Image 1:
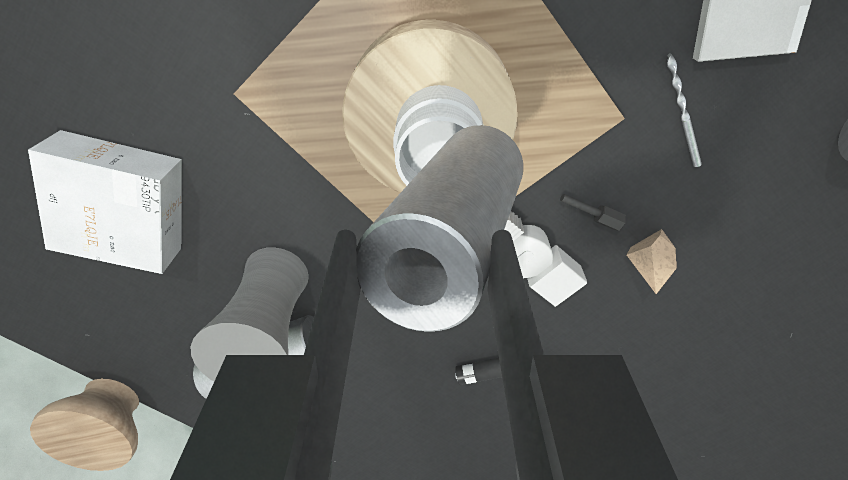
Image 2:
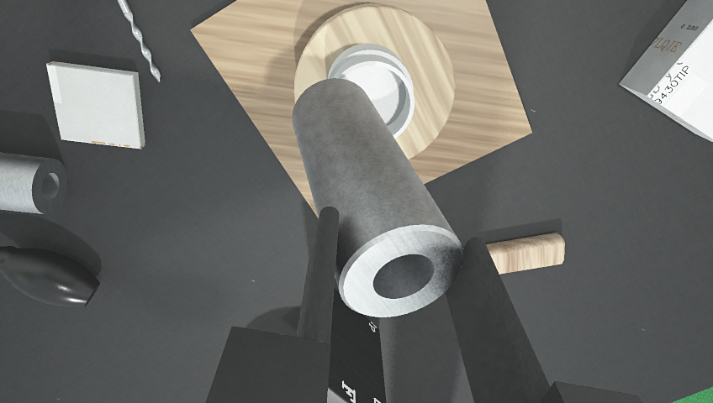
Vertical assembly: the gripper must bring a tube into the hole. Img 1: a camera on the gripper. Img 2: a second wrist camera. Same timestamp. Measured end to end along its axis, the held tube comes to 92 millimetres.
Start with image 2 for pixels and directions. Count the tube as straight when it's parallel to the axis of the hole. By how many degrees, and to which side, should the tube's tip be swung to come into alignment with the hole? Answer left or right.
12 degrees, right
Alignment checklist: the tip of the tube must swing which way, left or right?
right
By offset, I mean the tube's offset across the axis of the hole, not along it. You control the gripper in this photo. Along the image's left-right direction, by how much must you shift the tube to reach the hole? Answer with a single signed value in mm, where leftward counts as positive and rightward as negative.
-17.2 mm
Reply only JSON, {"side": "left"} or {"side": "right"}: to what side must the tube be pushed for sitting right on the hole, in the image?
{"side": "right"}
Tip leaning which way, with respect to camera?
Toward the camera.
